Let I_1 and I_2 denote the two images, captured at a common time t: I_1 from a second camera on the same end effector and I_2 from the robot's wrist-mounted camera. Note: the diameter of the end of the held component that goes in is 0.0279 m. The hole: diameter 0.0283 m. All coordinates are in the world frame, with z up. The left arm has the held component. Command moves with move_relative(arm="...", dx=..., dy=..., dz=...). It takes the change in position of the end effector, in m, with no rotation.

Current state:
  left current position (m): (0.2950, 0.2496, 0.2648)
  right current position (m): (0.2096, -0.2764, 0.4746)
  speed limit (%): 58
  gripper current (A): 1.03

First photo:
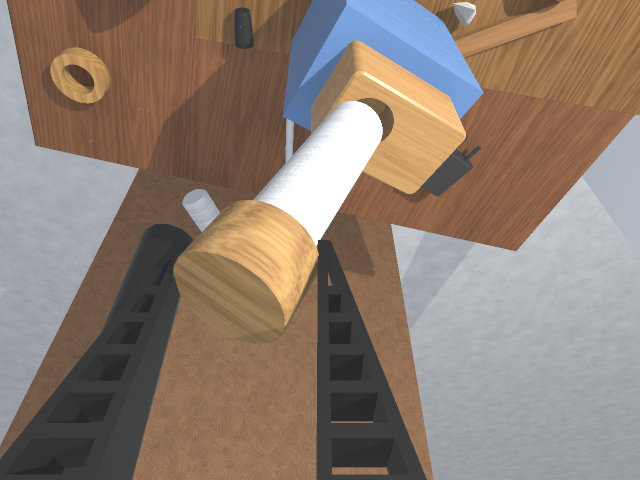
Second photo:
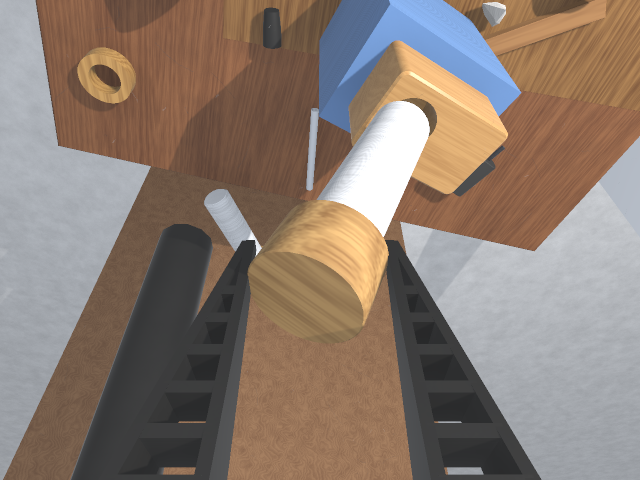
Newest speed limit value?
58%
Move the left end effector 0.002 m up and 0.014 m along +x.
move_relative(arm="left", dx=0.0140, dy=0.0000, dz=0.0020)
